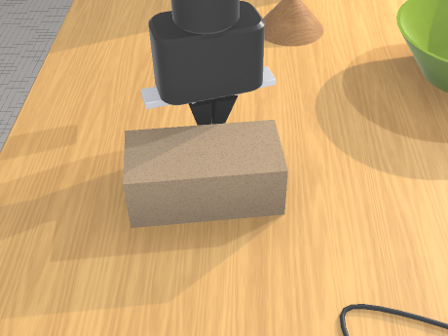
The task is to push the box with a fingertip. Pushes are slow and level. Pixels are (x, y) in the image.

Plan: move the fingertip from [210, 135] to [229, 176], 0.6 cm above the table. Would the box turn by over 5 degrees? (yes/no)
yes

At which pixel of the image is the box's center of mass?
[204, 172]
